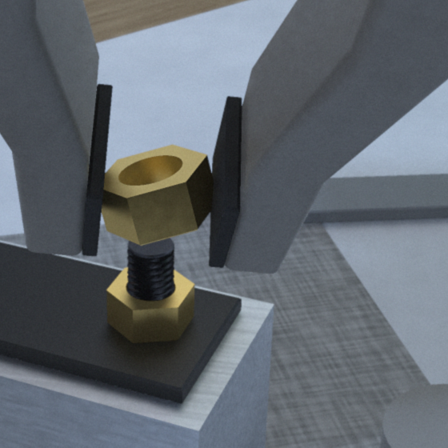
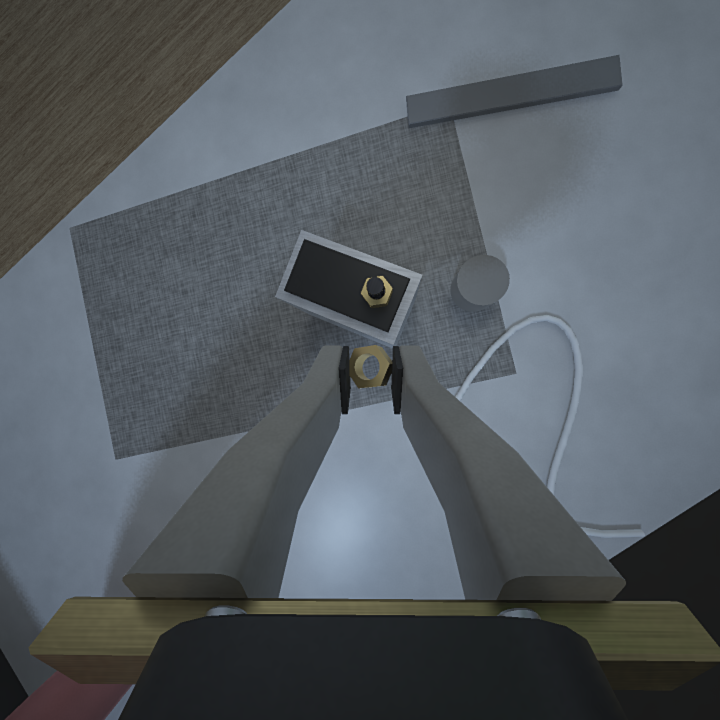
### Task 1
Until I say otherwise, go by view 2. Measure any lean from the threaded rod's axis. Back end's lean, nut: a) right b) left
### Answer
b

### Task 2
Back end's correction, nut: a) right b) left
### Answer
a

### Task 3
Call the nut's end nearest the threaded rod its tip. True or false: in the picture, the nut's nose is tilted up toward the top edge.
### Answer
False

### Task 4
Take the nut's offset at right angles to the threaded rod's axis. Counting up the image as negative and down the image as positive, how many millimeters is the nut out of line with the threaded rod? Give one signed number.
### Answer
+43.4 mm

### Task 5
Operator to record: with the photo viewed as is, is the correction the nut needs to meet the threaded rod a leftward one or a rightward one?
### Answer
Leftward
